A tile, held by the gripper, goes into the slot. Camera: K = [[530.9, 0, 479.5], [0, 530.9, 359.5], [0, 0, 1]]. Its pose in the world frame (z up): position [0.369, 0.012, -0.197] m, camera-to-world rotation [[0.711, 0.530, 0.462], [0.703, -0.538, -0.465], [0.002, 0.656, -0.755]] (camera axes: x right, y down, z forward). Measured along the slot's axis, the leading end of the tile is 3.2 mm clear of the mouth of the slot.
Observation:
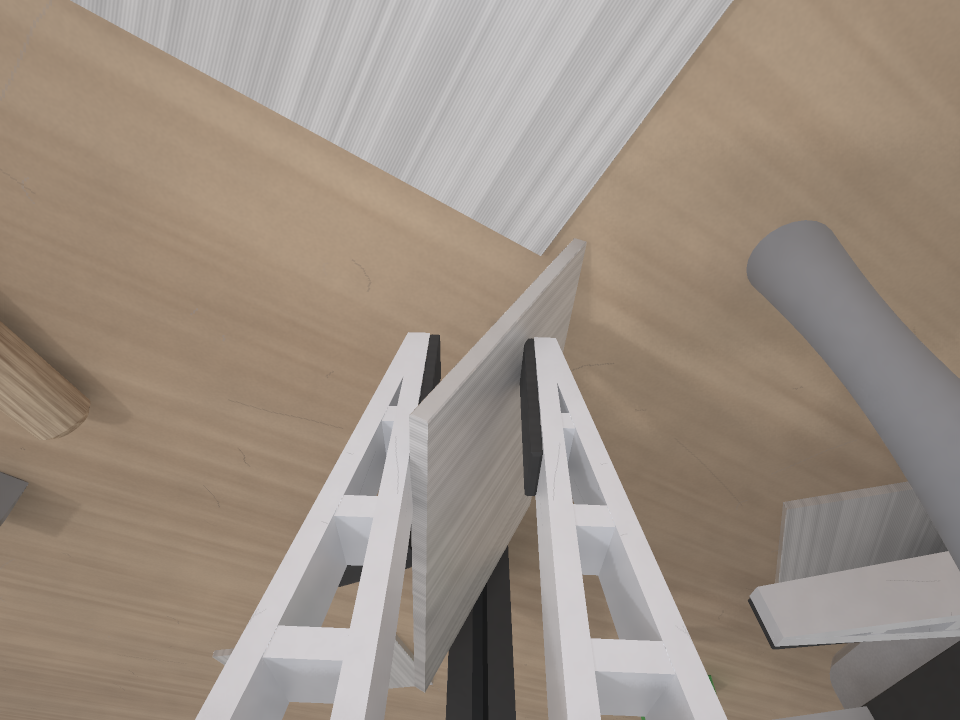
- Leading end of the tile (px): [480, 582]
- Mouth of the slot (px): [479, 617]
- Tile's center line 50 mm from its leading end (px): [497, 459]
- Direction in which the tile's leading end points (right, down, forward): [-0.07, 0.77, 0.63]
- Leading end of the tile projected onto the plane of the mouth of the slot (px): [480, 588]
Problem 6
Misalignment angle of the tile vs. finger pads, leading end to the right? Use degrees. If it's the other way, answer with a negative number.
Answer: -2
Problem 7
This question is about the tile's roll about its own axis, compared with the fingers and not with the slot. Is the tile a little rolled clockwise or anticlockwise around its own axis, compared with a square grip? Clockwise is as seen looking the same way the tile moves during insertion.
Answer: Clockwise
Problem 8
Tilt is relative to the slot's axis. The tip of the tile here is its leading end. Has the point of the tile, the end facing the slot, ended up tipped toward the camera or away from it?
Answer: Toward the camera
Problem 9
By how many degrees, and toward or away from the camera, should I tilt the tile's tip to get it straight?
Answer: 2 degrees, away from the camera.
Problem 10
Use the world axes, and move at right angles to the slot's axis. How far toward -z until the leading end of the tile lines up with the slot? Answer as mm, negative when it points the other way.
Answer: -7.6
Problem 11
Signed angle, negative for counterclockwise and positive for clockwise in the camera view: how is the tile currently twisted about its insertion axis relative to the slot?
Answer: 28°
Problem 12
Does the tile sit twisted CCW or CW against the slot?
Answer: It sits twisted 28° CW.
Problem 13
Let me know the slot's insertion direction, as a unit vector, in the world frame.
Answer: [0.68, -0.73, 0.00]
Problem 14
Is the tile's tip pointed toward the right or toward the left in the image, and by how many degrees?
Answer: Toward the left, 2°
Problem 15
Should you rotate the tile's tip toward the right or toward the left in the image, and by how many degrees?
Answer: Toward the right, 2°
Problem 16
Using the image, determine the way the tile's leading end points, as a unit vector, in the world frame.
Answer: [0.65, -0.76, 0.03]
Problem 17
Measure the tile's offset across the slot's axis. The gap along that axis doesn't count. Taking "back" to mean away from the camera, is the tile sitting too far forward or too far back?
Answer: too far back
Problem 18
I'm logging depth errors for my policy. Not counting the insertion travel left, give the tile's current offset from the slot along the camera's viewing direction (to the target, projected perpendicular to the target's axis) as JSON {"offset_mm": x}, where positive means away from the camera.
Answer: {"offset_mm": 7.6}
